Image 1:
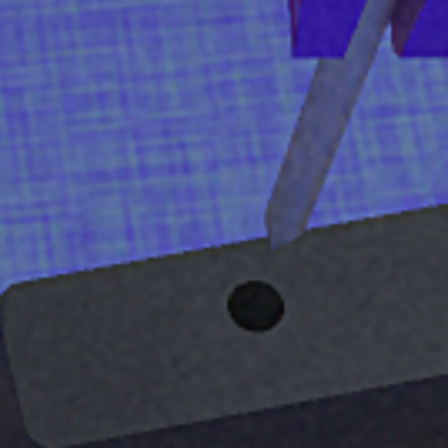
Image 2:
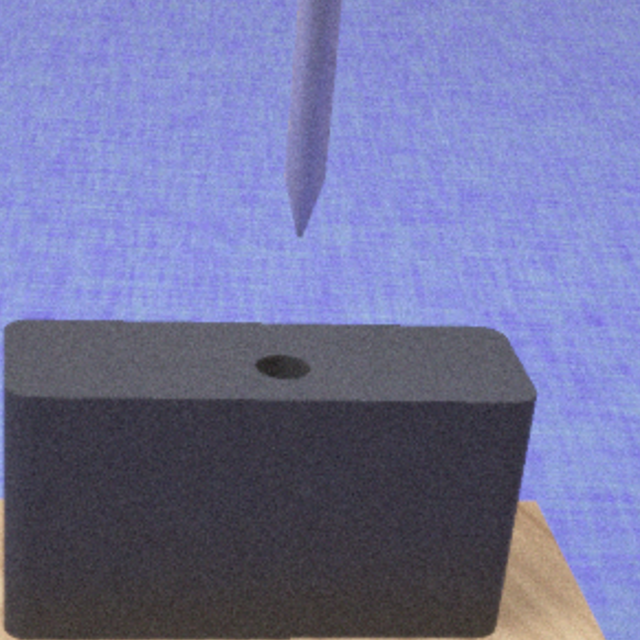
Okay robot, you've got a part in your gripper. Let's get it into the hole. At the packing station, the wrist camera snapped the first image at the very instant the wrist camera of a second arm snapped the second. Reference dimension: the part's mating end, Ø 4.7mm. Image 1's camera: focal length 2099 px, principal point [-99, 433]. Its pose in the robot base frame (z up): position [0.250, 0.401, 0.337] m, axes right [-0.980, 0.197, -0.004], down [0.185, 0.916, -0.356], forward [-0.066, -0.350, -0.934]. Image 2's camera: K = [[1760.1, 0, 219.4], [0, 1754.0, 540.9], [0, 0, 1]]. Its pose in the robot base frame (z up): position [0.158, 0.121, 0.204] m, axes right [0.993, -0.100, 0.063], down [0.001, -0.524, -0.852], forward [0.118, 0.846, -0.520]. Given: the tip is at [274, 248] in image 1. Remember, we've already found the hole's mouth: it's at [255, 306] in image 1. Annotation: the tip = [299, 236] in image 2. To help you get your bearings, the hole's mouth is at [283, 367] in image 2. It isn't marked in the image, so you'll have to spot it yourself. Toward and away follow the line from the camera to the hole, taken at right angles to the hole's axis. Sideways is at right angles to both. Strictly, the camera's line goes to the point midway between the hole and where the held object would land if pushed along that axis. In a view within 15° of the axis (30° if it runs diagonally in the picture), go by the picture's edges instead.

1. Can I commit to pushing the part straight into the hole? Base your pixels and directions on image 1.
Yes. It's lined up and straight, so push it straight in.
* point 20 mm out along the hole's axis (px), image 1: [284, 230]
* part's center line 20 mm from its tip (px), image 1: [307, 161]
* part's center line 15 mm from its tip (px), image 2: [310, 108]
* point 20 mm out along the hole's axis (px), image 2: [297, 208]
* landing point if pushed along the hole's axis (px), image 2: [287, 365]
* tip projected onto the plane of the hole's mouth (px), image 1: [251, 310]
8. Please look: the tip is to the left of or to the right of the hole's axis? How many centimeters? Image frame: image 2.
0.05 cm right
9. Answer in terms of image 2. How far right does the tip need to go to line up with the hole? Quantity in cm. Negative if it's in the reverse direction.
-0.05
